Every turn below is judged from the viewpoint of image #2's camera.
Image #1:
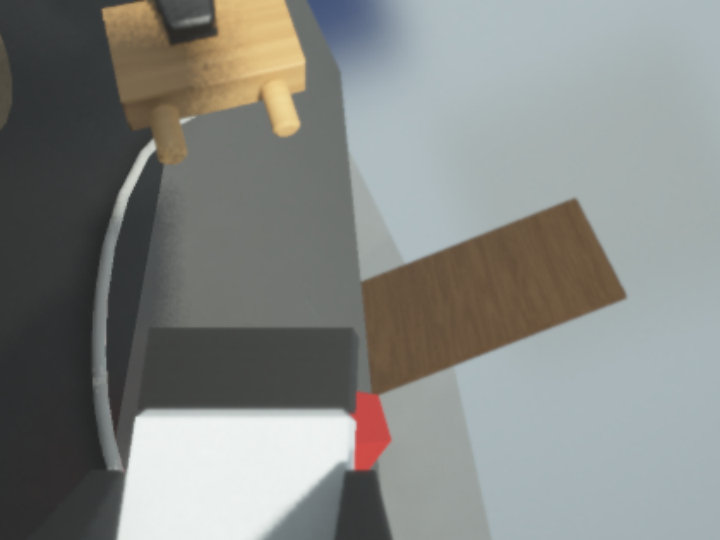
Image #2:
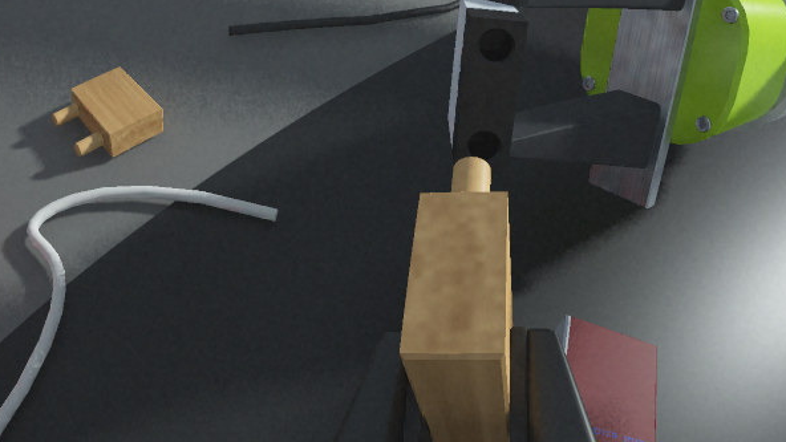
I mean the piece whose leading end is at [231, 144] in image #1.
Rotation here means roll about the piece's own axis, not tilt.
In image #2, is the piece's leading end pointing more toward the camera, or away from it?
Away
